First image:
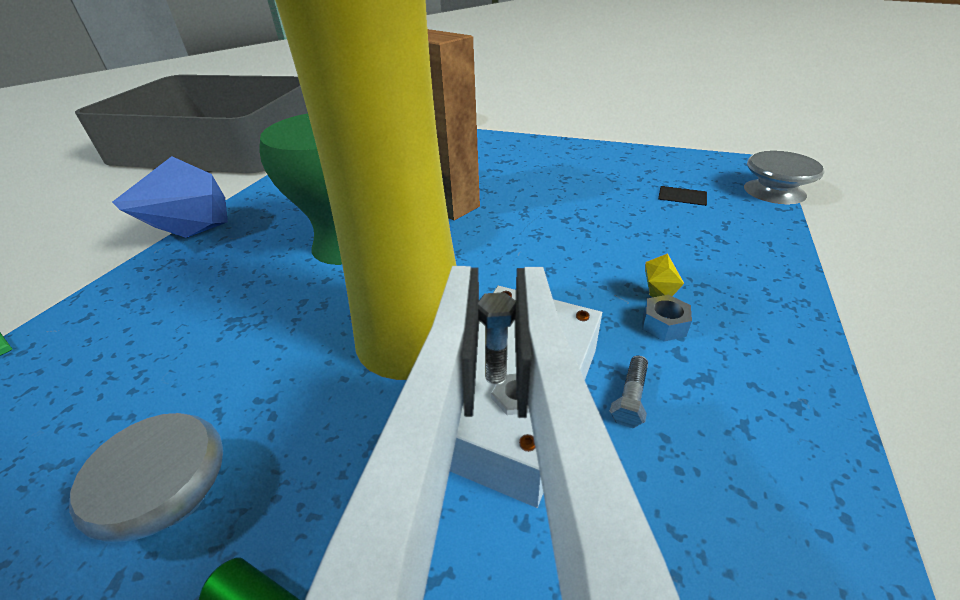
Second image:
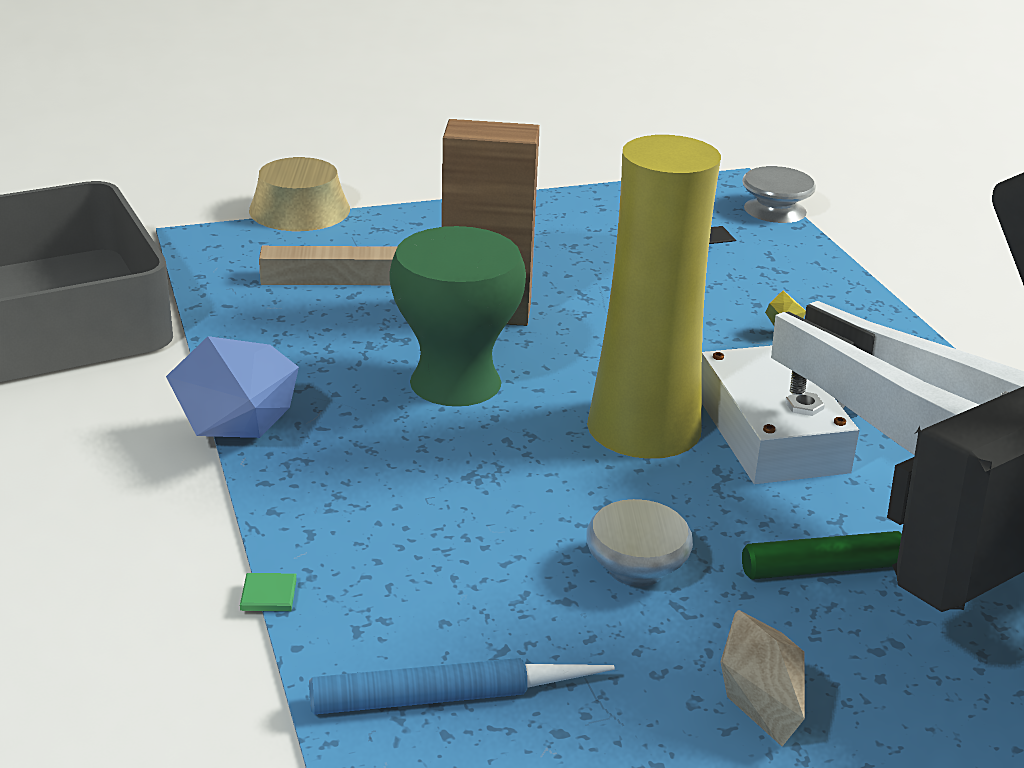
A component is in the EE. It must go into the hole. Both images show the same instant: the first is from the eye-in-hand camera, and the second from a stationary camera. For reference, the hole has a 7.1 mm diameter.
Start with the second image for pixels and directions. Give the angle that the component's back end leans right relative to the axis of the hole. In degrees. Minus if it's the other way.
-2

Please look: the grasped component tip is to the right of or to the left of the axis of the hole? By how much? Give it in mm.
left, 3 mm

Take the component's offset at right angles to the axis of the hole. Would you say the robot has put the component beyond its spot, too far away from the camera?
No

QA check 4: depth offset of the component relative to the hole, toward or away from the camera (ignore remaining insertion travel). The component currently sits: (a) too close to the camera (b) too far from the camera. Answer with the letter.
a

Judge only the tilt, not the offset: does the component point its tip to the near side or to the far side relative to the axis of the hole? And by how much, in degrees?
near side, 4°

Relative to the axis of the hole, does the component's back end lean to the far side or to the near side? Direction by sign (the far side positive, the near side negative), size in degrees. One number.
4
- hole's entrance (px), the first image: (516, 389)
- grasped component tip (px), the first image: (495, 377)
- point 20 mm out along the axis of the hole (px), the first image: (518, 339)
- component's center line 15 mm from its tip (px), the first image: (496, 335)
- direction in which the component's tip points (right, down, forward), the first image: [0.01, 0.81, 0.58]
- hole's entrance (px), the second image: (805, 399)
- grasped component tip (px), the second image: (797, 391)
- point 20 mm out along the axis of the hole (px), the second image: (813, 354)
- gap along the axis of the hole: 6 mm
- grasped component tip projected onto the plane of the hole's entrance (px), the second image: (795, 405)
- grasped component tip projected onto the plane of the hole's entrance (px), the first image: (496, 391)

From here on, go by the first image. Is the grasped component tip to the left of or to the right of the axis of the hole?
left

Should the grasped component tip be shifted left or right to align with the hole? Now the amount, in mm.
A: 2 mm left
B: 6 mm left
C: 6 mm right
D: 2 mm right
C
